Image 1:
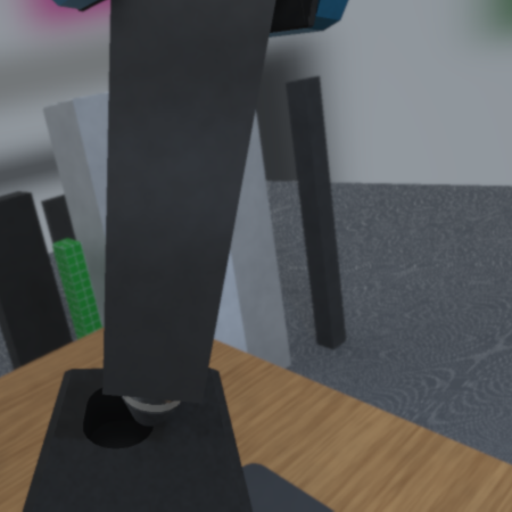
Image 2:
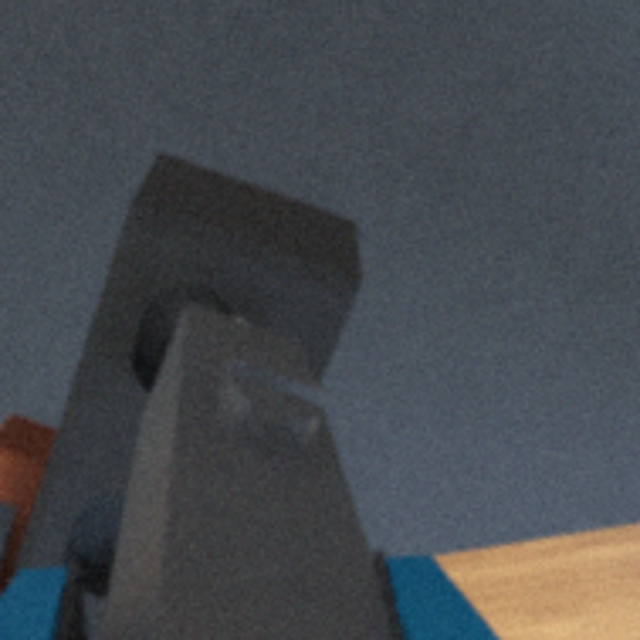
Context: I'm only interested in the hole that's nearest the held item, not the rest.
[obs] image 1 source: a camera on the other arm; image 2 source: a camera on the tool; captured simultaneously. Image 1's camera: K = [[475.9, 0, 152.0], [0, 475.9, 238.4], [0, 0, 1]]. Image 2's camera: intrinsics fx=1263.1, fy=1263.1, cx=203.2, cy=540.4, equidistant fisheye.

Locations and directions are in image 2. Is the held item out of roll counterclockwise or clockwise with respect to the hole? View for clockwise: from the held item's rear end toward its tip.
Clockwise
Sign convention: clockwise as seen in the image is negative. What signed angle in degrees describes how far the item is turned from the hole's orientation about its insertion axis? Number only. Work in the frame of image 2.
-1.9
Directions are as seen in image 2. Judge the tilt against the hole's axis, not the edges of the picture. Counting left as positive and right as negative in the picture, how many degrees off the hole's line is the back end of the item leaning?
-5.1°
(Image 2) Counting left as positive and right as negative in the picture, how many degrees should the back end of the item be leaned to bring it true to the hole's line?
5.1°
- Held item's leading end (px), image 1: (149, 410)
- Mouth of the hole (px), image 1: (119, 412)
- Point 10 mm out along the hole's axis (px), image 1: (117, 356)
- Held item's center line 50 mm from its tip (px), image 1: (183, 69)
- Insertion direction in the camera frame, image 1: [0.00, 0.95, 0.30]
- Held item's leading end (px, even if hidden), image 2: (219, 355)
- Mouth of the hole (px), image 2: (181, 343)
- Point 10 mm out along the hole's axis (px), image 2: (173, 373)
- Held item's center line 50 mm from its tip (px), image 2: (227, 580)
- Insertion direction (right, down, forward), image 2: [0.08, -0.48, 0.87]
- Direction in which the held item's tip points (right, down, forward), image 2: [0.00, -0.50, 0.86]
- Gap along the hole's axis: 0.3 mm
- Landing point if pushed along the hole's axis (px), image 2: (219, 354)
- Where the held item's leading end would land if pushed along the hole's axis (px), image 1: (149, 411)
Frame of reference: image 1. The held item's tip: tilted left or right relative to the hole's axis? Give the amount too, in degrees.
Left, 5.1°
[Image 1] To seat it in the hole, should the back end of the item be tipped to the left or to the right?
left
